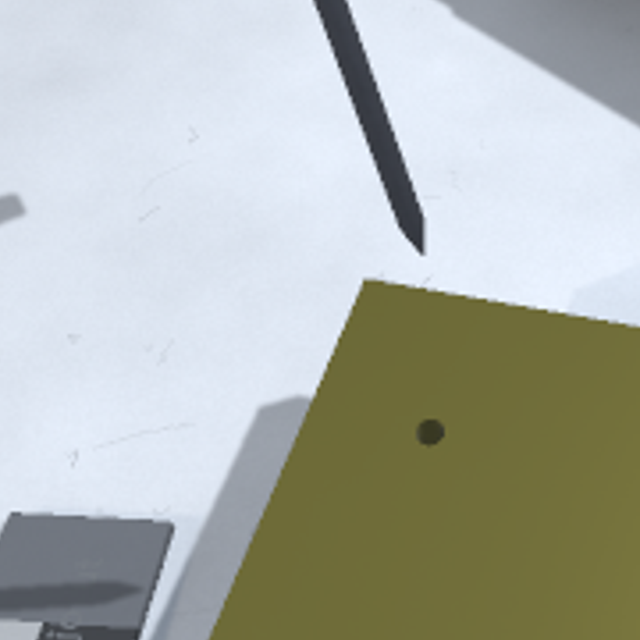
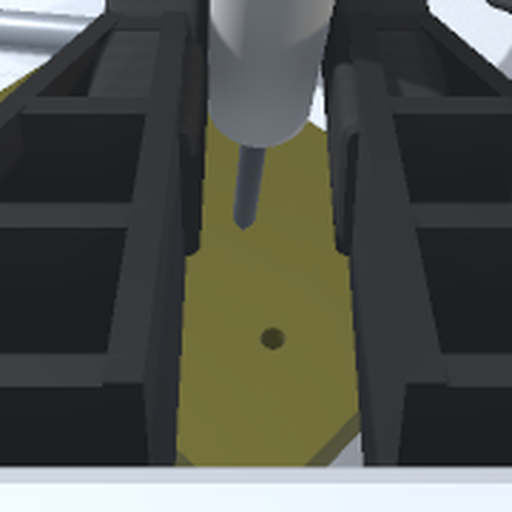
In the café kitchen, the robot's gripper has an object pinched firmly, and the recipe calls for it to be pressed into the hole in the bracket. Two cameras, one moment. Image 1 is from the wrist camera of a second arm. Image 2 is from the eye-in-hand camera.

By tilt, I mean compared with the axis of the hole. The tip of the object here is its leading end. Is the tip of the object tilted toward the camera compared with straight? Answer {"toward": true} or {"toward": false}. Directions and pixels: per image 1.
{"toward": true}

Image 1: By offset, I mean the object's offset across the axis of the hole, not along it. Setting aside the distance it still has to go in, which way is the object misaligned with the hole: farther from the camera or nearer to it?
Farther

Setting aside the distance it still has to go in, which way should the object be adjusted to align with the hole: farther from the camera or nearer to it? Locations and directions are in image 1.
Nearer

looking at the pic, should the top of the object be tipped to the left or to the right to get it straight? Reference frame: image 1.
right

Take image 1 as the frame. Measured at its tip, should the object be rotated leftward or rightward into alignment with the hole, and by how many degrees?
Leftward, 9°
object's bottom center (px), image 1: [423, 255]
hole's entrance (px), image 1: [430, 432]
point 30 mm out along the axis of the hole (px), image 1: [402, 292]
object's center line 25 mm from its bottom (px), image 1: [349, 53]
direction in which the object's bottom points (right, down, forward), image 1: [0.22, 0.81, 0.54]
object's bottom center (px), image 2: [242, 228]
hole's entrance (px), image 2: [272, 338]
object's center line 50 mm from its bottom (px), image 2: [267, 33]
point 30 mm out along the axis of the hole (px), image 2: [274, 205]
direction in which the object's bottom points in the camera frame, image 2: [-0.06, 0.51, 0.86]
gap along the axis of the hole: 29.8 mm
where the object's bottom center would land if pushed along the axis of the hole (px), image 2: [244, 359]
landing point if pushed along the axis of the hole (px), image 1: [446, 396]

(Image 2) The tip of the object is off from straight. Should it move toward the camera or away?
toward

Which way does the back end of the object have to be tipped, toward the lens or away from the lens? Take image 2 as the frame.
Away from the lens
